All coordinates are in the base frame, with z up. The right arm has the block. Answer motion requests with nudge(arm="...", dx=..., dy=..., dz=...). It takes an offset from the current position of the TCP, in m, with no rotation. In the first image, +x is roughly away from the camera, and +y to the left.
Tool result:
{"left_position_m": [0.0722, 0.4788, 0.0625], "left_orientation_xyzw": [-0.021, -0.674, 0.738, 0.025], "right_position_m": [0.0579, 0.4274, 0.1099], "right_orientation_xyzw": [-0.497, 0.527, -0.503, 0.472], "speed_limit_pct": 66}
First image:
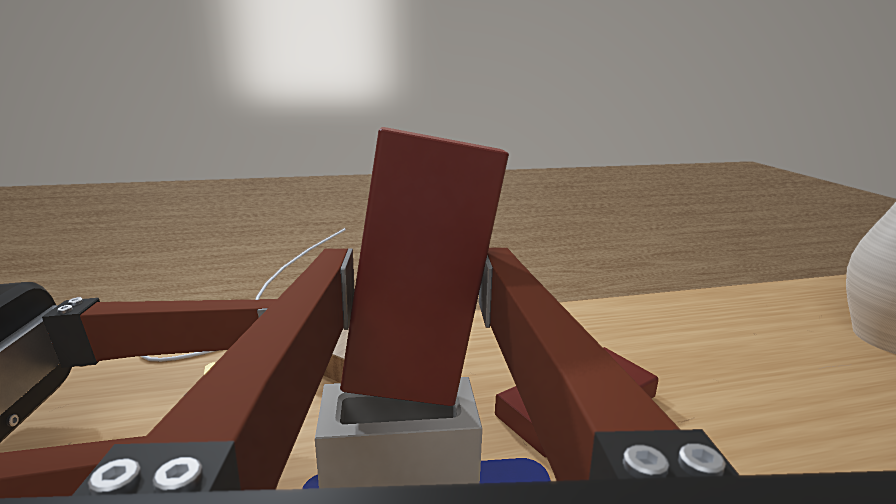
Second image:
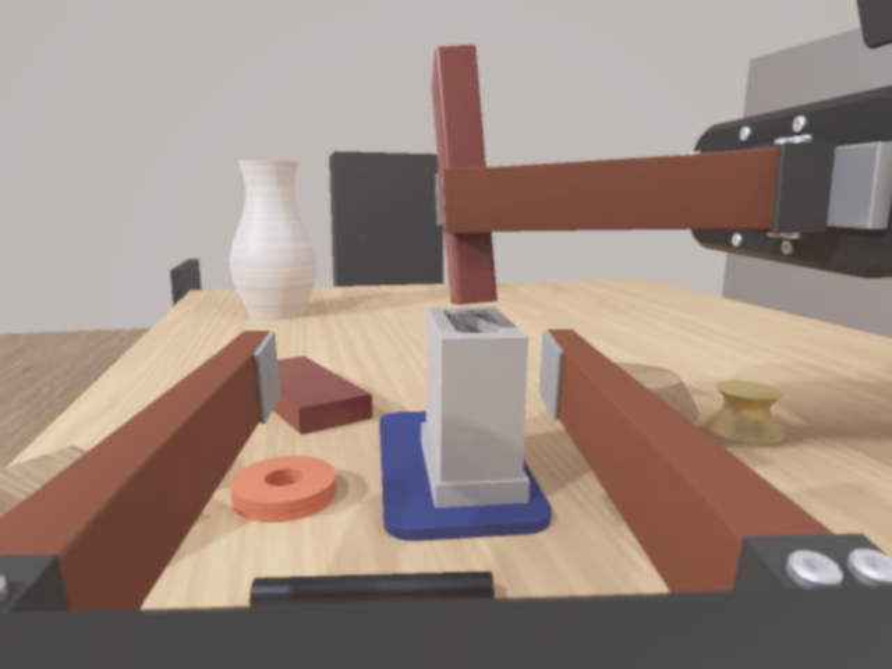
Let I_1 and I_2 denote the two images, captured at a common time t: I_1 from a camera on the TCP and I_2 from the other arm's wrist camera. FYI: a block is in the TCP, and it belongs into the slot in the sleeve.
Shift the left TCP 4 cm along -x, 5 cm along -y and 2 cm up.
nudge(arm="left", dx=-0.0400, dy=-0.0500, dz=0.0200)
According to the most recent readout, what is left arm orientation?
[-0.021, -0.674, 0.738, 0.025]
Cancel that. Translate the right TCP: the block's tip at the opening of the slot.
nudge(arm="right", dx=0.0000, dy=0.0000, dz=-0.0065)
